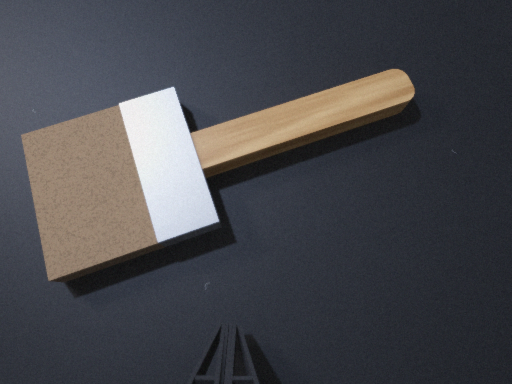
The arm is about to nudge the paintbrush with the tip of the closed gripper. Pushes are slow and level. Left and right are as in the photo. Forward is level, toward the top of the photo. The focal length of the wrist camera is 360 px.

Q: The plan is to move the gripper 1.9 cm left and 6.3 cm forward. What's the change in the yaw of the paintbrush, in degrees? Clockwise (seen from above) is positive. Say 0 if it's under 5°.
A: 0

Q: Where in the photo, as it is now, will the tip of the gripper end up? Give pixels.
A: (190, 178)

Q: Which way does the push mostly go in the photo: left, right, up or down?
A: up

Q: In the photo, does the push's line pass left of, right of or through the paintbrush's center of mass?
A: Through it

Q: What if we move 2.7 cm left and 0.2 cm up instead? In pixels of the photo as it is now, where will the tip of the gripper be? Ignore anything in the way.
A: (160, 329)

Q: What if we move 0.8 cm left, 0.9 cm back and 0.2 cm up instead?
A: (206, 354)
